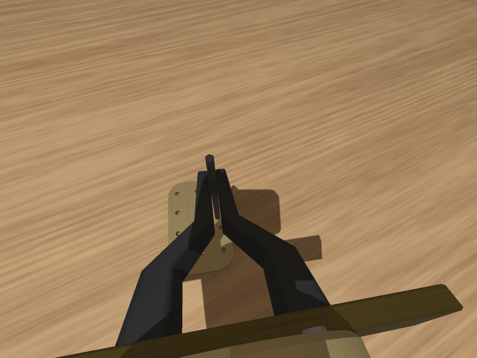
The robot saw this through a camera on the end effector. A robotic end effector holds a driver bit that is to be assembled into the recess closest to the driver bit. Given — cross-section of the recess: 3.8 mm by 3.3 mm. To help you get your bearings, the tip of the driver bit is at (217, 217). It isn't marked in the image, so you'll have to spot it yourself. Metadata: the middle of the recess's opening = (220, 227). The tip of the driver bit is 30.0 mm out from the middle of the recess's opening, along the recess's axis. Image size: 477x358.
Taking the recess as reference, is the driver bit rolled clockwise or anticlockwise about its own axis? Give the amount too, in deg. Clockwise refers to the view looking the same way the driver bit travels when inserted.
Unclear from this view: somewhere between 31.0° clockwise and 20.0° anticlockwise. A closer look or another angle would help.
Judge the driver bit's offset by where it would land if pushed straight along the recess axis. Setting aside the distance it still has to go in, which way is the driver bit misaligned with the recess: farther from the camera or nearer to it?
Nearer
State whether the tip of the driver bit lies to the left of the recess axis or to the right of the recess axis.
left
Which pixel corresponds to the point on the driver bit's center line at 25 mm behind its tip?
(215, 201)
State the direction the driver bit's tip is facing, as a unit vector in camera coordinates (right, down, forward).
[-0.03, 0.47, 0.88]
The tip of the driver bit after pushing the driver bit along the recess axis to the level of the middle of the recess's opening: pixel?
(219, 230)
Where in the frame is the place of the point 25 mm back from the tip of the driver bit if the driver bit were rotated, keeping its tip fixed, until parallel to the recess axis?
(215, 201)
